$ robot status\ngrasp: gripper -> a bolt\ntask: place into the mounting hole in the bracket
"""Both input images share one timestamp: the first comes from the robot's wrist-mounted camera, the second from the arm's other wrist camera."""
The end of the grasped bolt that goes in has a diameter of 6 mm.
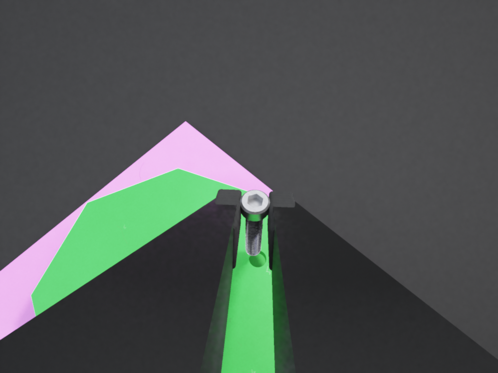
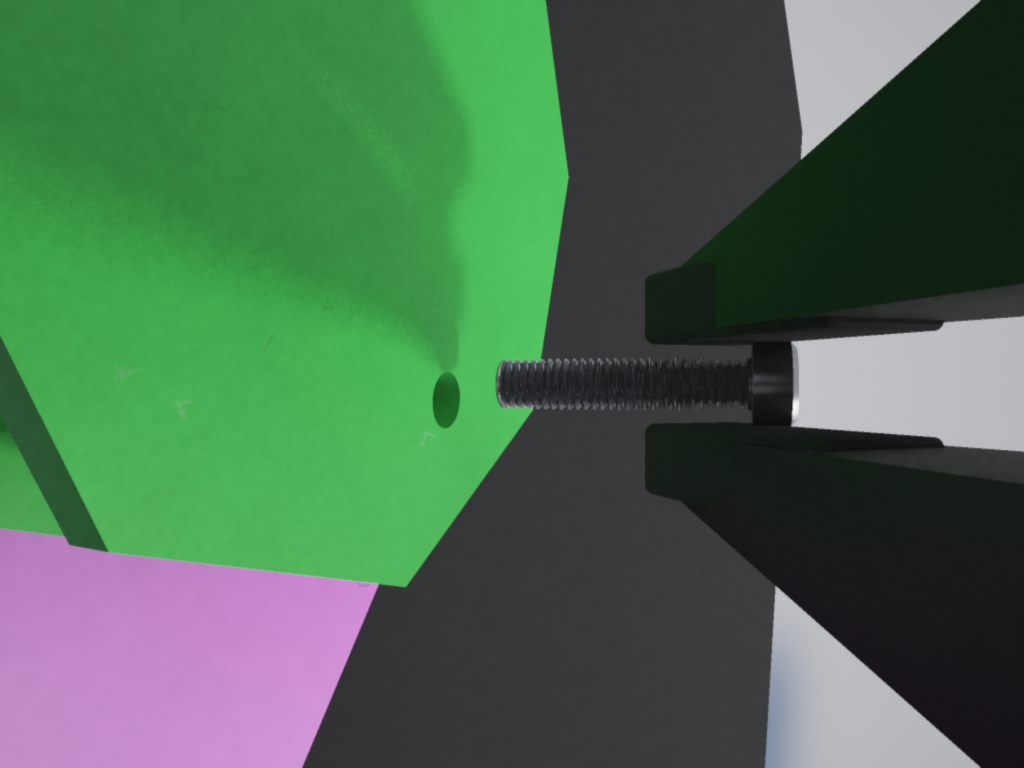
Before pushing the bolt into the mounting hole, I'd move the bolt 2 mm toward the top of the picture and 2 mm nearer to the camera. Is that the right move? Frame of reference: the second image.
Not yet. That move goes the wrong way. Tilt the bolt's tail end 2.6 degrees toward the bottom of the picture and 8.6 degrees nearer to the camera, pivoting on its tip. Shift the bolt 2 mm toward the bottom of the picture and 2 mm nearer to the camera. Then guide it straight in.
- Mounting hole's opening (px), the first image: [257, 258]
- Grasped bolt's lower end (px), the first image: [253, 249]
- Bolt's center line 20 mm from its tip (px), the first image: [254, 222]
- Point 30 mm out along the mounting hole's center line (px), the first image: [263, 232]
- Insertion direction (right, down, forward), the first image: [-0.04, 0.46, 0.89]
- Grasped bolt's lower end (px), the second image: [501, 383]
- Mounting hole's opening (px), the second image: [446, 400]
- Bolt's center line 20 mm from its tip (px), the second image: [673, 383]
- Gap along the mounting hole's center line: 6 mm
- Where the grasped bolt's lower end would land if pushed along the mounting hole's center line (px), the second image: [453, 381]
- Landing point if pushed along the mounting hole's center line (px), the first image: [252, 254]
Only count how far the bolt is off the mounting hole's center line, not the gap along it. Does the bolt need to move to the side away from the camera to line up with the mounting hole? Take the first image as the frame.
No
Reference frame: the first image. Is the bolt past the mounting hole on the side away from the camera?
Yes
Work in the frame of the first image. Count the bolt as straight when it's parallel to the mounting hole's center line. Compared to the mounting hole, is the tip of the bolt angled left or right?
Right.
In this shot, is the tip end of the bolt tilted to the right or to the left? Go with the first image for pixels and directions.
It's tilted to the right.
